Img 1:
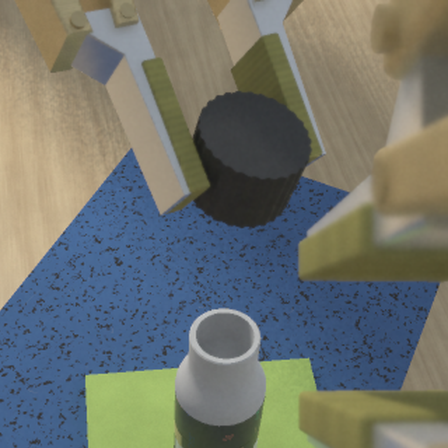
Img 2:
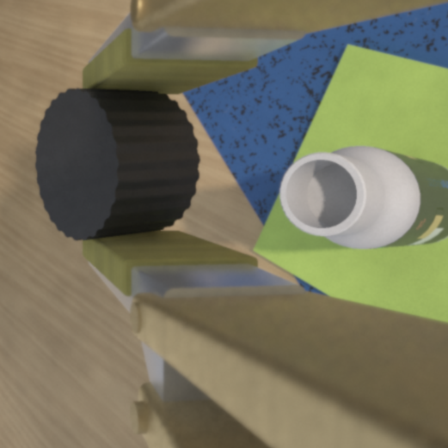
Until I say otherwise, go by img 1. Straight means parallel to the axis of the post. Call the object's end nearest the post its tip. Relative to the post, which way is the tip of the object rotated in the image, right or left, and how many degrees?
Left, 12 degrees
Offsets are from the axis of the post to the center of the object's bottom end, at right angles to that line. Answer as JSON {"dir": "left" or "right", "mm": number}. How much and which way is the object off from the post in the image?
{"dir": "left", "mm": 1}
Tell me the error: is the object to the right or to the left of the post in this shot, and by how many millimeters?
To the left, 1 millimeter
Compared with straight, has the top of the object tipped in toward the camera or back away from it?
It has tipped 5 degrees in toward the camera.
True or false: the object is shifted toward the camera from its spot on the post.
True
